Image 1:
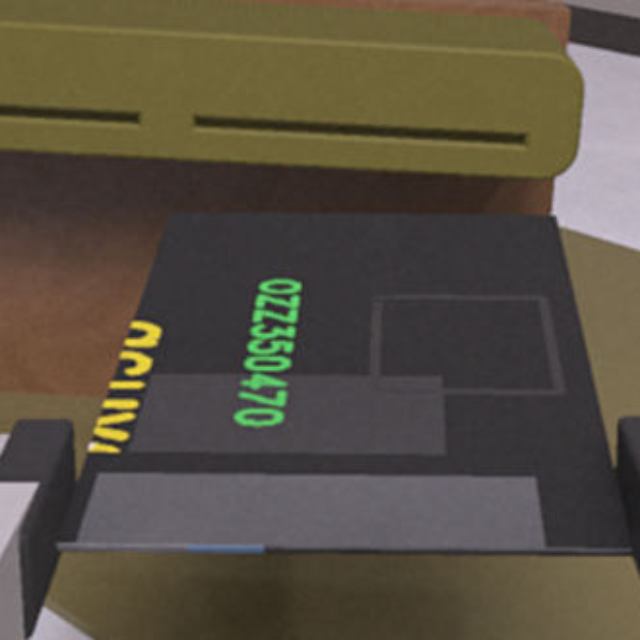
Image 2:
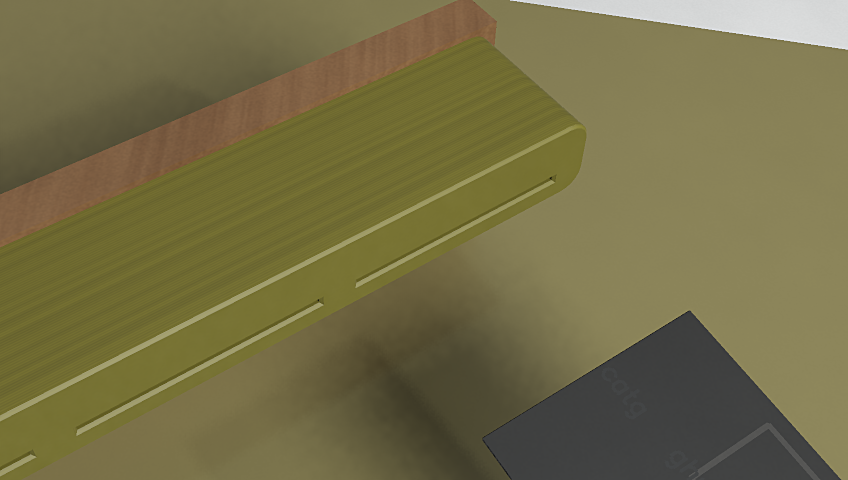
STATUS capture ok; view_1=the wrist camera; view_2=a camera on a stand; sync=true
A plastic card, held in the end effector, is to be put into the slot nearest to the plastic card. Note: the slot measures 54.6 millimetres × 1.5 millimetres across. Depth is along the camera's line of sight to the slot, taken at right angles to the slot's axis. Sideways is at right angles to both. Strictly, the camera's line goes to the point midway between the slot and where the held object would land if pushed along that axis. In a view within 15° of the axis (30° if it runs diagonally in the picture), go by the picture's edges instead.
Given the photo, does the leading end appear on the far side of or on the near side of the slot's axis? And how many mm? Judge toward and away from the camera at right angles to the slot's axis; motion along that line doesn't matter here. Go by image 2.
far side, 2 mm
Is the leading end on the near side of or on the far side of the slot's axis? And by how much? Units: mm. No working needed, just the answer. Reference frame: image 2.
far side, 2 mm
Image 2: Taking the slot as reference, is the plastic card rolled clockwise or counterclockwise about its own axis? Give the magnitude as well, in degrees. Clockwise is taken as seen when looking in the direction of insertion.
counterclockwise, 3°
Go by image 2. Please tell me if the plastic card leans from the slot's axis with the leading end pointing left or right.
right
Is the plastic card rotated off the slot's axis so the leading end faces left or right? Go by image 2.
right
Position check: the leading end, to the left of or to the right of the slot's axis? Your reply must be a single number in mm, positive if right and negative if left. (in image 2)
-1
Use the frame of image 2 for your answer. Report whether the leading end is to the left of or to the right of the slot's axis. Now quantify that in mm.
left, 1 mm
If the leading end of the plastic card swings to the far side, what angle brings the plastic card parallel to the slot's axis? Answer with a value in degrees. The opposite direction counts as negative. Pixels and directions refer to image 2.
5
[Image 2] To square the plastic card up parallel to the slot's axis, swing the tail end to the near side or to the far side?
near side
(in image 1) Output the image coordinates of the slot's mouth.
(360, 132)
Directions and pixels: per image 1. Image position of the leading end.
(363, 215)
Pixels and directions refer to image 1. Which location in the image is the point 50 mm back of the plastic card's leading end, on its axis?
(353, 377)
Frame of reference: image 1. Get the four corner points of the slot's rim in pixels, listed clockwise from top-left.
(199, 119), (520, 136), (520, 145), (199, 128)
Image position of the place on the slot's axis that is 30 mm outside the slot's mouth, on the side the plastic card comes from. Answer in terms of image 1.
(362, 176)
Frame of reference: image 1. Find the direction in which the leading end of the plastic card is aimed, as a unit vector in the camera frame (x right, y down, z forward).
[0.01, -0.38, 0.92]
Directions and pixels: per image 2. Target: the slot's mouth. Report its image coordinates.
(460, 228)
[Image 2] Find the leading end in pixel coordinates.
(589, 372)
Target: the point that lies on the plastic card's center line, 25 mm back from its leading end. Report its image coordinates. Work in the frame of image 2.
(668, 470)
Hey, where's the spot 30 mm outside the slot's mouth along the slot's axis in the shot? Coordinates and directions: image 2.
(544, 318)
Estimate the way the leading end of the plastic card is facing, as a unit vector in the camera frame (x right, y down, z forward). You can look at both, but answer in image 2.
[-0.55, -0.71, 0.44]
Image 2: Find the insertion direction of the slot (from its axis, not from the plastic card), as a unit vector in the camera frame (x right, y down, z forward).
[-0.58, -0.63, 0.52]
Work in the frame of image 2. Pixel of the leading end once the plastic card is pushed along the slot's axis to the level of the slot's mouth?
(459, 234)
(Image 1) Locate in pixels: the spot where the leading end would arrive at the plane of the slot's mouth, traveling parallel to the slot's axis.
(360, 144)
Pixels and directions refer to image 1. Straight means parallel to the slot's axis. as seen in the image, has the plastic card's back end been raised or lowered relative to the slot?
it's been lowered.
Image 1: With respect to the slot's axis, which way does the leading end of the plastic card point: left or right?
right
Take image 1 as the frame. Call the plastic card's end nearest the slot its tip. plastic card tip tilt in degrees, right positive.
2
